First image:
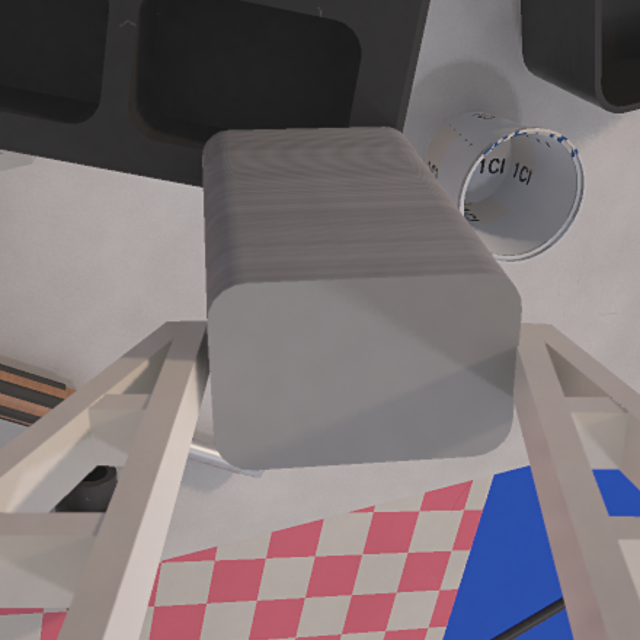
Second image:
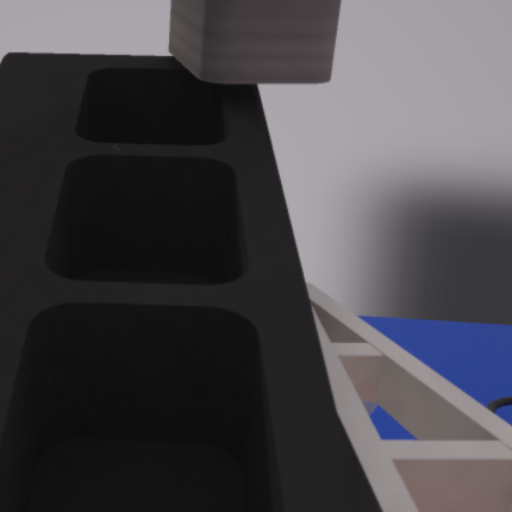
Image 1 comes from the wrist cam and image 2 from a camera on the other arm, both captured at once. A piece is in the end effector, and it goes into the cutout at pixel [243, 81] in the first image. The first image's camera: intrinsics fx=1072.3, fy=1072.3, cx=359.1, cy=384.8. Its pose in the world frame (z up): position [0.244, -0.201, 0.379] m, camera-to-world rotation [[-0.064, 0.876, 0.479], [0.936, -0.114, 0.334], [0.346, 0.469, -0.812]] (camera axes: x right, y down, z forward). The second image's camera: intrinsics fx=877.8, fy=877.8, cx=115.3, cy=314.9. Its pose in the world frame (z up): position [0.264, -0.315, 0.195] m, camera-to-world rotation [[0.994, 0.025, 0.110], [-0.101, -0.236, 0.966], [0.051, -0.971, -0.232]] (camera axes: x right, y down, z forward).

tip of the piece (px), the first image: x=308, y=196
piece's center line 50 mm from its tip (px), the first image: x=342, y=301
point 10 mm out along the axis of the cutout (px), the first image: x=238, y=91
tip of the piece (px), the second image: x=243, y=64
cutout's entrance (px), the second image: x=153, y=102
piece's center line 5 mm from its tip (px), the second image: x=246, y=37
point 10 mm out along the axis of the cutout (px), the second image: x=155, y=47
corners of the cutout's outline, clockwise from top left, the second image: x=89, y=66, x=220, y=70, x=231, y=146, x=71, y=142
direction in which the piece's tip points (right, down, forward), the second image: [-0.03, 0.90, 0.44]
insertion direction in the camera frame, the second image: [-0.01, 0.83, 0.56]
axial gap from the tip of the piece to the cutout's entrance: 3 mm
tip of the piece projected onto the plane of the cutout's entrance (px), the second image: x=242, y=78
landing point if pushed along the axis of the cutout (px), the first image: x=308, y=192

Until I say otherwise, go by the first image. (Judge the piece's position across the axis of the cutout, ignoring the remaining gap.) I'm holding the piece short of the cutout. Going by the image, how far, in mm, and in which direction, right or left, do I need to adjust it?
11 mm, left

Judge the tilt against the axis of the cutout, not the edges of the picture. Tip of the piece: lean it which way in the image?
Right

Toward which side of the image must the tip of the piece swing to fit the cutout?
Right

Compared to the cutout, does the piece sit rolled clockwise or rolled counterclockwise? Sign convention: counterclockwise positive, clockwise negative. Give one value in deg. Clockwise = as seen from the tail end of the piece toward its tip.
11

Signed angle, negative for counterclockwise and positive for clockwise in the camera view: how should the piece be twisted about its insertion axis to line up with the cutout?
11°

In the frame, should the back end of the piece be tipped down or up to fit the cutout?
up

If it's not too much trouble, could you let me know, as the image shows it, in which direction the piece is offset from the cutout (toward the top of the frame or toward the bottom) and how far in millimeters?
Toward the bottom of the frame, 20 mm

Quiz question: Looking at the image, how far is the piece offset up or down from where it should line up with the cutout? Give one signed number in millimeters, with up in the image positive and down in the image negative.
-20 mm

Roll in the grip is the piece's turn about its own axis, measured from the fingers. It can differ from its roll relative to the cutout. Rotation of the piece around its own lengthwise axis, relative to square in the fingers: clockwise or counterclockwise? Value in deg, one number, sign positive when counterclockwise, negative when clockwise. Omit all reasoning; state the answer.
0
